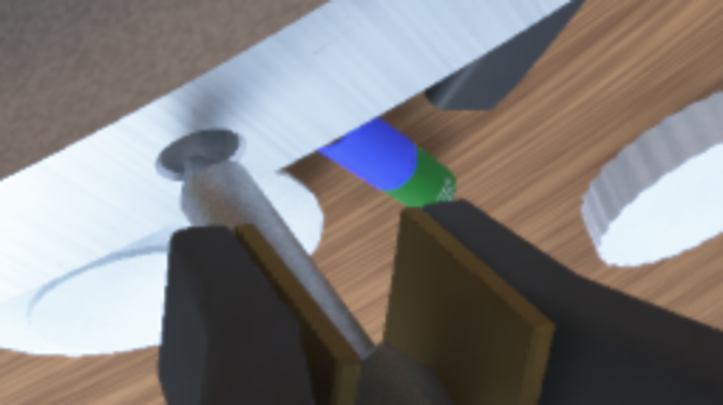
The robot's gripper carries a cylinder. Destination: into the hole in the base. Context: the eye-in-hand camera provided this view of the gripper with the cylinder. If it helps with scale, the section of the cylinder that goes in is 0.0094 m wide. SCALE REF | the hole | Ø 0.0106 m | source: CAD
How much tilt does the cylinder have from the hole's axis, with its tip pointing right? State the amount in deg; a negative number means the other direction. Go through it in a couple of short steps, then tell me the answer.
Tip at x=193, y=160
30 mm back along its center line: x=310, y=328
If it were straight, that would be at x=244, y=373
The difference has a component of 73.3 px right
At about 8.99 px/mm, that's 73.3 / 8.99 = 8.2 mm
Its tail end leans asin(8.2 / 30) = 16° that way, so its tip points left
Answer: -16
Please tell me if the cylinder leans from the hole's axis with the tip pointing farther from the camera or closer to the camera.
Farther
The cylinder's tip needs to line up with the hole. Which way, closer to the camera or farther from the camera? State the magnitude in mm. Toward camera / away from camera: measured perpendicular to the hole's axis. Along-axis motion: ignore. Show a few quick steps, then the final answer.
Tip at x=193, y=160, hole at x=201, y=156
Gap along the axis ≈ 1.6 mm
Pushed straight in, it lands at x=191, y=150
Its miss has a component of 8.0 px closer to the camera
Scale that way ≈ 3.95 px/mm
Offset = 8.0 / 3.95 = 2.0 mm
Answer: Farther, 2.0 mm
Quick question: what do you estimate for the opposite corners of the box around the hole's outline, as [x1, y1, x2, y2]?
[160, 132, 240, 178]
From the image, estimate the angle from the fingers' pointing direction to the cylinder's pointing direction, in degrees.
26 degrees
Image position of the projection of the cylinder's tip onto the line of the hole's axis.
x=203, y=166
